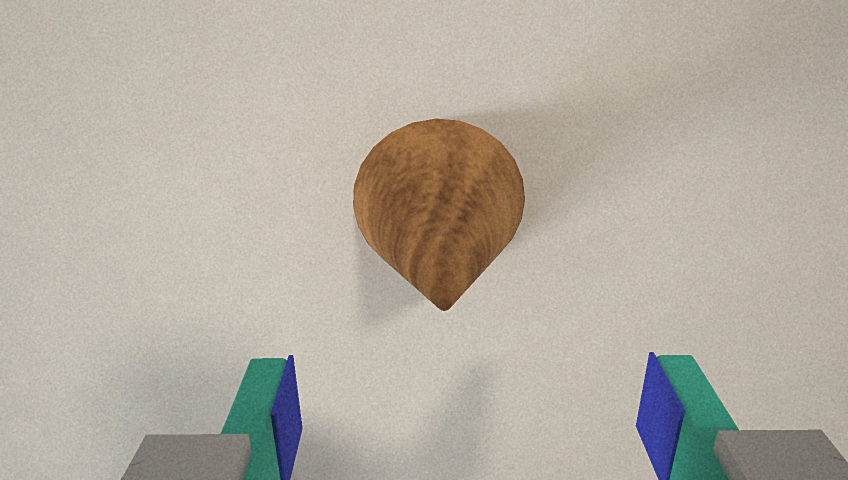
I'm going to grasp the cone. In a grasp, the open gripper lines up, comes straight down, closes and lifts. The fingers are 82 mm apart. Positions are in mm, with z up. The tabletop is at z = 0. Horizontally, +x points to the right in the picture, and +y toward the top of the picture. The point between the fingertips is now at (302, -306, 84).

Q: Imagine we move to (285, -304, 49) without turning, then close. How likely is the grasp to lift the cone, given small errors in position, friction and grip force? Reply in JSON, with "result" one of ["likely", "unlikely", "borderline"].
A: {"result": "borderline"}

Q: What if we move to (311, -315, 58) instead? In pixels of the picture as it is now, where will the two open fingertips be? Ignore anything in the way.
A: (348, 353) and (638, 350)

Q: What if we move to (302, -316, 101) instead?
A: (289, 478) and (658, 475)

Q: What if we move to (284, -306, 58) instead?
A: (249, 329) and (546, 327)

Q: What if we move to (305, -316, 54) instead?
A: (329, 347) and (612, 345)

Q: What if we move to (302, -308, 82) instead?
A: (301, 392) and (637, 390)
